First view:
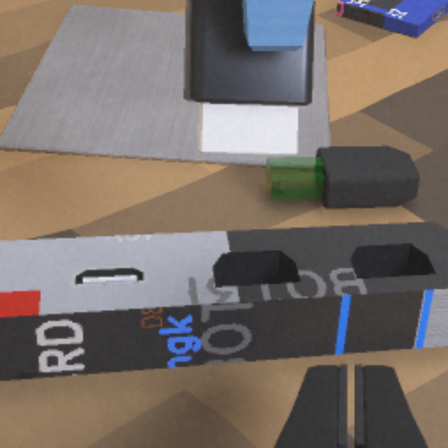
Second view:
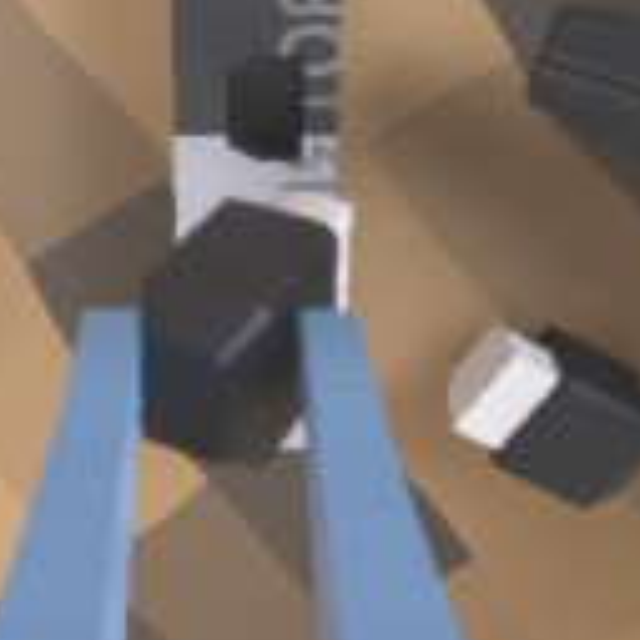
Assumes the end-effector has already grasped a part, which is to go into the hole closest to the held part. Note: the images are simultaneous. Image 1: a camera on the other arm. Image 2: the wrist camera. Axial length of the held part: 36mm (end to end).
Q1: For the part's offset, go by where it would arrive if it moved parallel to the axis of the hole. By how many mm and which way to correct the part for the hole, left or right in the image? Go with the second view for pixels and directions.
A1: 3.9 mm left
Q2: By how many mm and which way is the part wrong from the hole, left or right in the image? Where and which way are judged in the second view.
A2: 3.9 mm right
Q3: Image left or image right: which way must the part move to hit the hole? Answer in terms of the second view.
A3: Image left
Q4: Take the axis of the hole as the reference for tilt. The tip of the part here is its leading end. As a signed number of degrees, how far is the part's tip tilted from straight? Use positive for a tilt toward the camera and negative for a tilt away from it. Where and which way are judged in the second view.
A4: -6°
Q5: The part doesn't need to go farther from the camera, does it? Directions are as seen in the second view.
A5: No, it doesn't.
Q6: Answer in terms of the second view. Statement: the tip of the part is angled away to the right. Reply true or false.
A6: true
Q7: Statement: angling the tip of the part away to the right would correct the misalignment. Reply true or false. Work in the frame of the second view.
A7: false
